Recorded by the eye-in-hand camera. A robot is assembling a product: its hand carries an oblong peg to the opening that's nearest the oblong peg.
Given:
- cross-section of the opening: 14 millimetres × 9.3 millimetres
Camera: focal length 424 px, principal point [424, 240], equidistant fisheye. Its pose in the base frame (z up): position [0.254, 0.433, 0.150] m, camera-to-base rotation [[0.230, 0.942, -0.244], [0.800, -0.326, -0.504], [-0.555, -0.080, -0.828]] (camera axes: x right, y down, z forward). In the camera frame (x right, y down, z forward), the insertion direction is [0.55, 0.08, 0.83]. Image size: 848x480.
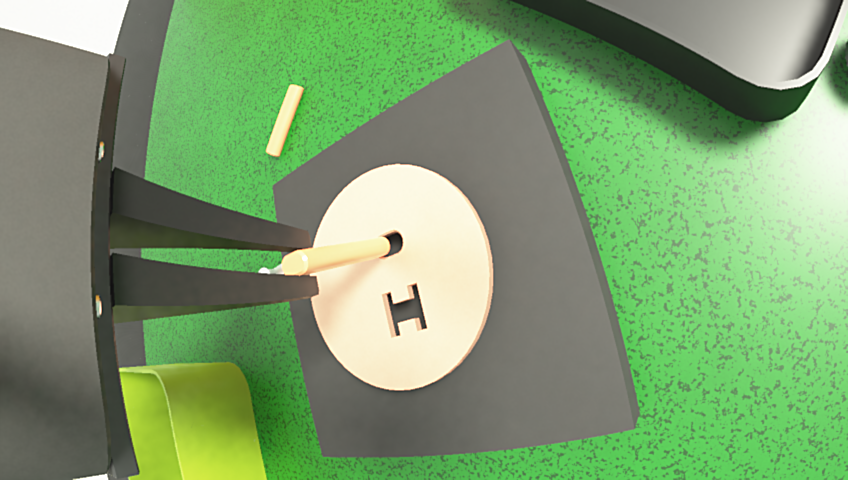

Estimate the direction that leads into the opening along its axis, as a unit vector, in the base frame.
[0.00, 0.00, -1.00]

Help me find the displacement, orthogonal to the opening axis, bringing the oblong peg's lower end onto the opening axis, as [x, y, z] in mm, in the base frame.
[-0.2, 4.0, 0.0]

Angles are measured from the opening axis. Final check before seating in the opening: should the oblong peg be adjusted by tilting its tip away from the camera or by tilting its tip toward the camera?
It should be adjusted by tilting its tip 7° toward the camera.

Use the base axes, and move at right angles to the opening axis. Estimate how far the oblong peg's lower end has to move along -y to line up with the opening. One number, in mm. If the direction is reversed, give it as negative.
-4

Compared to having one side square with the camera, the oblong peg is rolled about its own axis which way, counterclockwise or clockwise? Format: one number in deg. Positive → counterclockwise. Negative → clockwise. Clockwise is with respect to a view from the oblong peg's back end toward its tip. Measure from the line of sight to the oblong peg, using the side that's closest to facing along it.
9

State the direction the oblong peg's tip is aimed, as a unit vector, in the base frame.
[-0.20, -0.04, -0.98]

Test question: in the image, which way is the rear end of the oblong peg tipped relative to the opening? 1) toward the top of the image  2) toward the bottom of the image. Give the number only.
2

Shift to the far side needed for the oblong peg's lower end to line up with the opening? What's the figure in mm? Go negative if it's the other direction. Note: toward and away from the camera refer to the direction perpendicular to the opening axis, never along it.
-4
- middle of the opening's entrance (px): [388, 244]
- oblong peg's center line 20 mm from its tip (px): [348, 253]
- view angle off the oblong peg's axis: 35°
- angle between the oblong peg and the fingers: 12°
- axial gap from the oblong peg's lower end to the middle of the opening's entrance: 2 mm
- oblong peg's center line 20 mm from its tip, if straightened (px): [344, 244]
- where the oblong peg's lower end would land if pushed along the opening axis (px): [381, 248]
